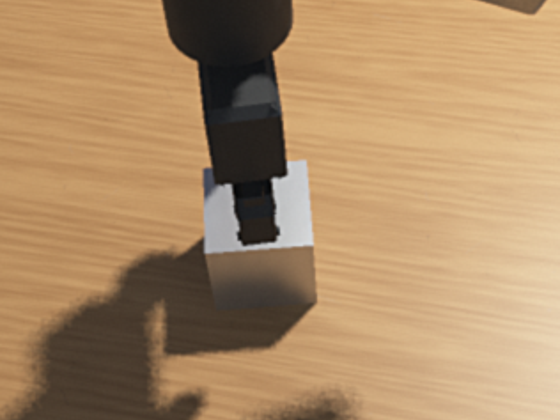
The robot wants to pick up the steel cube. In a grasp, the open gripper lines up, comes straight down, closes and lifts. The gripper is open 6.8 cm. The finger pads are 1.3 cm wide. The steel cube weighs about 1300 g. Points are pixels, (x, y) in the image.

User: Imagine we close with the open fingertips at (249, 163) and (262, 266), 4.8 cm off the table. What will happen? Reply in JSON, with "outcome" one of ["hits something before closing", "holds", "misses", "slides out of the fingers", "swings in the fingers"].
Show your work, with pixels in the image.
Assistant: Way in: clear.
The fingers overlap it by 0.7 cm from their tips.
Width at the pads: 5.5 cm
Once gripped, the pads press on it head-on.
Weight: about 1300 g
Center of mass: (260, 236), 0.1 cm horizontally from the middle of where it's gripped
The pads can hold that.
Answer: {"outcome": "holds"}
